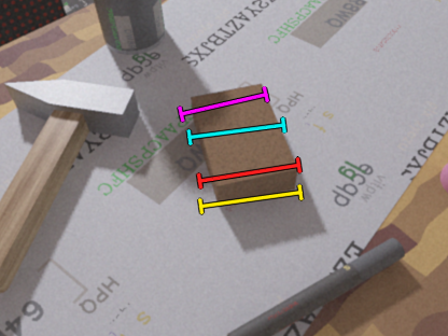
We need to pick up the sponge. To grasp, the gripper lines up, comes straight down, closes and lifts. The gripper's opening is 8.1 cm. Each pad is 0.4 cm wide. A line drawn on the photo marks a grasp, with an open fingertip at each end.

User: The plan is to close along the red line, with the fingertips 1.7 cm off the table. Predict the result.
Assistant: It's held firmly, and lifts cleanly.
